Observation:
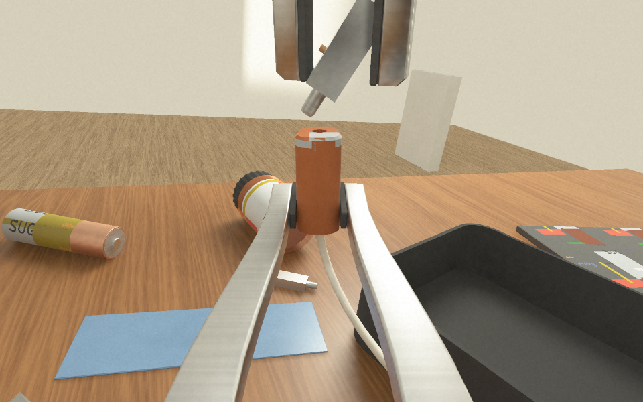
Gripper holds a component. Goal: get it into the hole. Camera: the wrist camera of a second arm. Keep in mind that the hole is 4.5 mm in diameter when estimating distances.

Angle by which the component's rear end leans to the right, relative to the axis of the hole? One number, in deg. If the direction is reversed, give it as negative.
33
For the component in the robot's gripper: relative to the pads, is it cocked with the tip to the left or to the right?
left
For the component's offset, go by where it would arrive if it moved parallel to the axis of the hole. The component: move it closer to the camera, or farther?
Farther
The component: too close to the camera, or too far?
Too close
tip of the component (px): (306, 113)
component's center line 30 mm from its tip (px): (373, 7)
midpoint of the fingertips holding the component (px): (340, 81)
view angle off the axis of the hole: 78 degrees
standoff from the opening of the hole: 6.8 mm
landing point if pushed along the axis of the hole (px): (306, 138)
